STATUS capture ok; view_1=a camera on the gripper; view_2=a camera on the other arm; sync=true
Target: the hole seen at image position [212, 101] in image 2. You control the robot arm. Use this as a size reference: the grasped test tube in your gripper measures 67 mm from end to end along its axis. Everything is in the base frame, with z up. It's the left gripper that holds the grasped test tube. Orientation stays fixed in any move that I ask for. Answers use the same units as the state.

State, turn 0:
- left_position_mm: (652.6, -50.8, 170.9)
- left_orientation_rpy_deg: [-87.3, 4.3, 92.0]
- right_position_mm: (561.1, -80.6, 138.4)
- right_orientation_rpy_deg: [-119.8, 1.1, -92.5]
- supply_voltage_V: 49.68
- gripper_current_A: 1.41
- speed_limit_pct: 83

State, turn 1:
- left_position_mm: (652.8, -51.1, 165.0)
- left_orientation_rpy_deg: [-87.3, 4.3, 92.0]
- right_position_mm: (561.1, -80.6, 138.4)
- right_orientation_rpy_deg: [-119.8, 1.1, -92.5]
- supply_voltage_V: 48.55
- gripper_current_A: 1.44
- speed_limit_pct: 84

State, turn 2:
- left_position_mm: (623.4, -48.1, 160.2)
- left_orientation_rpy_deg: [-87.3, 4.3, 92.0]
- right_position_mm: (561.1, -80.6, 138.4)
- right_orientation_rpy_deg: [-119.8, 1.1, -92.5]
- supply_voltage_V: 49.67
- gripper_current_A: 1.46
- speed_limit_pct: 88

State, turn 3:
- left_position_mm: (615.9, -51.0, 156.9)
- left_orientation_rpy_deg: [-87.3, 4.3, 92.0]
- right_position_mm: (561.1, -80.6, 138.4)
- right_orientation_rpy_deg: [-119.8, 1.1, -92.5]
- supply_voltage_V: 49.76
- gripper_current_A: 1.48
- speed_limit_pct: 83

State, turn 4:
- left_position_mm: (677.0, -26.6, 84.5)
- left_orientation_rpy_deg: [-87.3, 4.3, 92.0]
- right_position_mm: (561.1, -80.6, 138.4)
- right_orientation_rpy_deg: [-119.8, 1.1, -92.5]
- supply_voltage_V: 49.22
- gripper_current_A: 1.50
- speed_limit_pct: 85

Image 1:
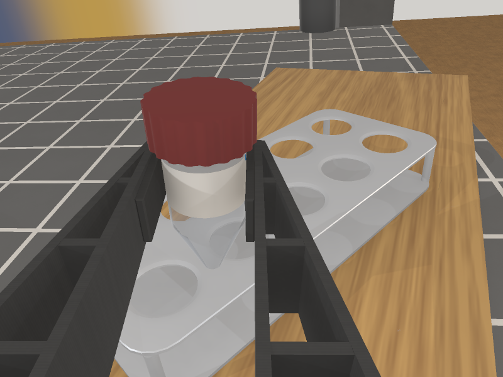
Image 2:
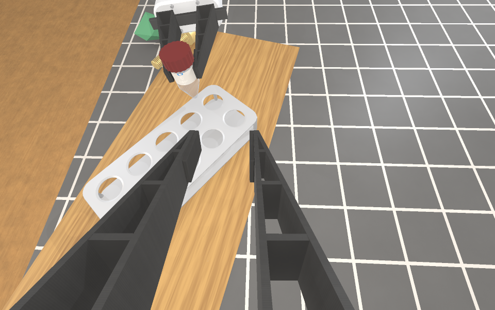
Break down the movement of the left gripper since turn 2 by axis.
(53.6, 21.5, -75.7)

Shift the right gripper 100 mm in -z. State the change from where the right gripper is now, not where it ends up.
(0.0, 0.0, -100.0)

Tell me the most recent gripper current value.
1.50 A
